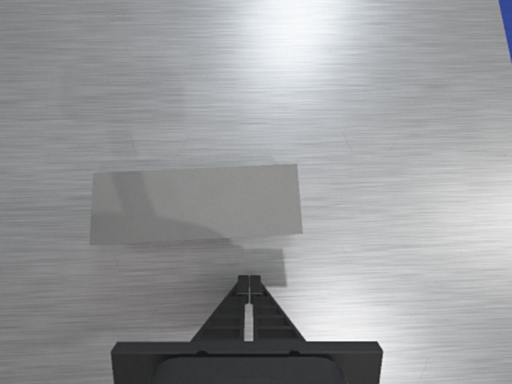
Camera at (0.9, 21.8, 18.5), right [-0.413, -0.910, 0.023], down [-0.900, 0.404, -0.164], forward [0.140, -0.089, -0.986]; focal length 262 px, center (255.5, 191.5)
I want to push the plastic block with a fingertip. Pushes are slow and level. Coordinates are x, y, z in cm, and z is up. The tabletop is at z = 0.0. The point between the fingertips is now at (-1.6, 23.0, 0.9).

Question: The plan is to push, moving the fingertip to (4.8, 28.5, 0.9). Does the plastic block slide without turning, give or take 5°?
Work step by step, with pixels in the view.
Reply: The push goes from (249, 279) to (134, 223).
In the view, it goes mostly left.
The center of mass is at (202, 206).
The push's line passes below the center of mass.
Pushing left, below the center of mass, turns it clockwise.
Answer: No.

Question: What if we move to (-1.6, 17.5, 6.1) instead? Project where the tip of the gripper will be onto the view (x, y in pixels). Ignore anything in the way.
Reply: (356, 247)

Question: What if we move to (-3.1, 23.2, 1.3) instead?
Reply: (256, 305)
